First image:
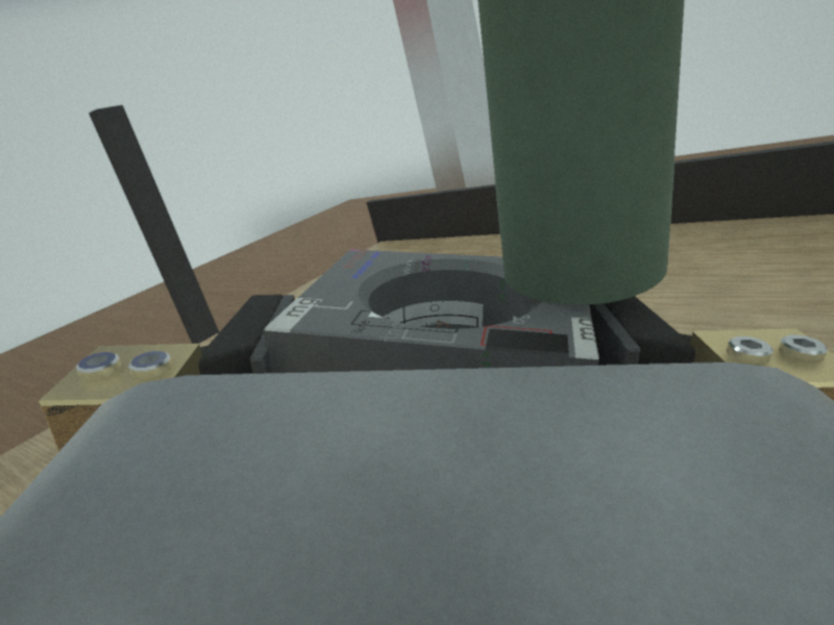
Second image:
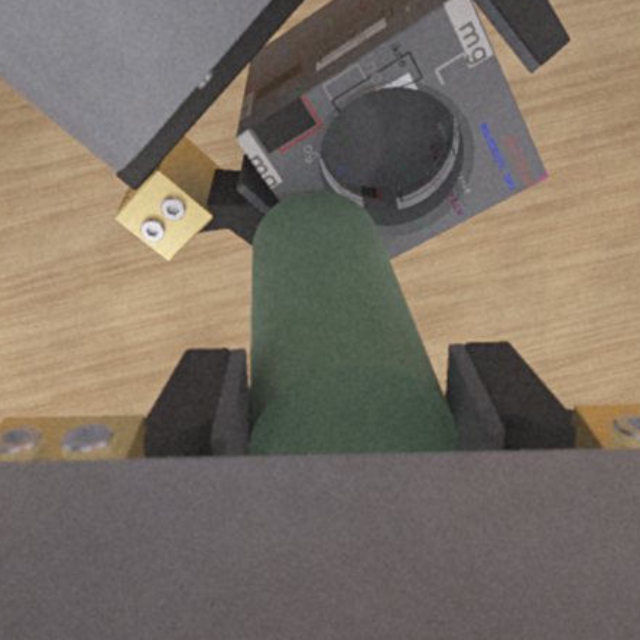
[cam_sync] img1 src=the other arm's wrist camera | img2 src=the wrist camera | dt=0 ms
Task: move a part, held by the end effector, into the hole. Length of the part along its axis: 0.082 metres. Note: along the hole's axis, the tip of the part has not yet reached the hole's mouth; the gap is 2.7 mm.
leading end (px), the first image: [582, 267]
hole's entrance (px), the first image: [449, 288]
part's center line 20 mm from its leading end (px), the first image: [580, 170]
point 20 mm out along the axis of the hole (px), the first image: [450, 189]
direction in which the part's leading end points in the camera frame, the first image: [0.17, 0.87, 0.47]
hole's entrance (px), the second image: [391, 164]
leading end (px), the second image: [316, 254]
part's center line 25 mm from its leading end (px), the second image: [324, 297]
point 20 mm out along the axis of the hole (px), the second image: [400, 204]
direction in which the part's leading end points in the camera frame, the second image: [-0.05, -0.53, 0.84]
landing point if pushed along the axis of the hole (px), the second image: [316, 248]
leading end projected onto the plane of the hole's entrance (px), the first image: [580, 279]

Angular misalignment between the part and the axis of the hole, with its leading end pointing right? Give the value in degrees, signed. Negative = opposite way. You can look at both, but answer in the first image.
7

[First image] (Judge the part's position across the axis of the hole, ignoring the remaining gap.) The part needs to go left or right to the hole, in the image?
Left

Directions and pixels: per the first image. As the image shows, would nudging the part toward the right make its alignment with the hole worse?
Yes

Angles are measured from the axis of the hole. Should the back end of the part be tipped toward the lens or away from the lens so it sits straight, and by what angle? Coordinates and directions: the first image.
Away from the lens, 5°

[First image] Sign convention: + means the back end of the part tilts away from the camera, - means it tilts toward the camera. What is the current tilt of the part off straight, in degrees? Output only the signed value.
-5

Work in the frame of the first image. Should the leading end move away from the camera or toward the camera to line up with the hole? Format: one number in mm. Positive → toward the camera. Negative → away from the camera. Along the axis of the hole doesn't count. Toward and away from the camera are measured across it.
8.7

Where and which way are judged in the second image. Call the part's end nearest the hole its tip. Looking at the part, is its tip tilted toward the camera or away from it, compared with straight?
away

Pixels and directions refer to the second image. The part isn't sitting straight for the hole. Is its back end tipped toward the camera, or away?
Toward
